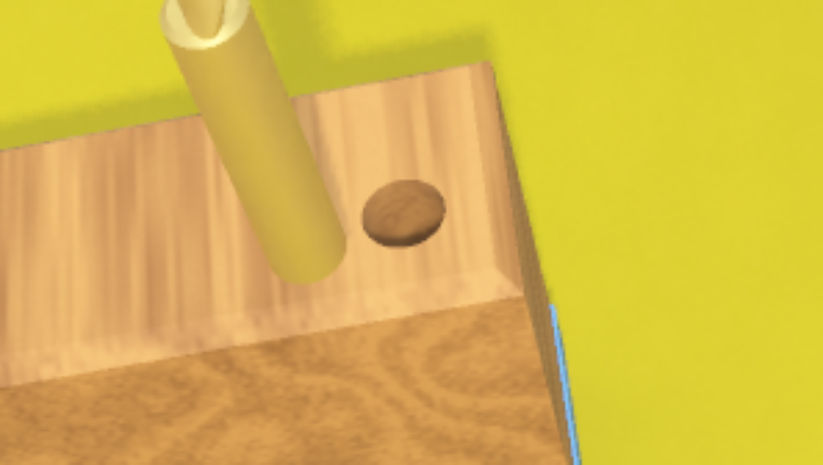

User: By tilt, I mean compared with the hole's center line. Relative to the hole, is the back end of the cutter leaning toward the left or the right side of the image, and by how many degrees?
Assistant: Toward the left side, 2 degrees

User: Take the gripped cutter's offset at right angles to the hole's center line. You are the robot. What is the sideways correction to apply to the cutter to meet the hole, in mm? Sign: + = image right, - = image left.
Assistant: +8.3 mm

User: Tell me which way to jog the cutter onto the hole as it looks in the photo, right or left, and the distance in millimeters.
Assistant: Right, 8.3 millimeters

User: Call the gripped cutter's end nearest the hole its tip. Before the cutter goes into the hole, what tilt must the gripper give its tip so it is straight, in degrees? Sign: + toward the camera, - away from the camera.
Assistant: +4°

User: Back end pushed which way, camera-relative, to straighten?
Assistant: Away from the camera.

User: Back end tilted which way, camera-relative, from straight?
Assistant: Toward the camera.

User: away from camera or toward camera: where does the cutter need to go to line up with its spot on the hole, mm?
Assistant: away from camera, 5.9 mm

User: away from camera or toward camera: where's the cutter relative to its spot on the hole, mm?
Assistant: toward camera, 5.9 mm
